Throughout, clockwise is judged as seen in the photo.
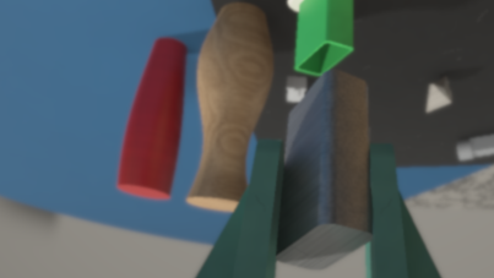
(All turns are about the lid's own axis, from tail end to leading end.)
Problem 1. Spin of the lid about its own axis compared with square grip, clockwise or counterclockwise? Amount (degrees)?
clockwise, 28°
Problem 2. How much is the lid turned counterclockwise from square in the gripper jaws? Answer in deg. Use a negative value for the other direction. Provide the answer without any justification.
-28
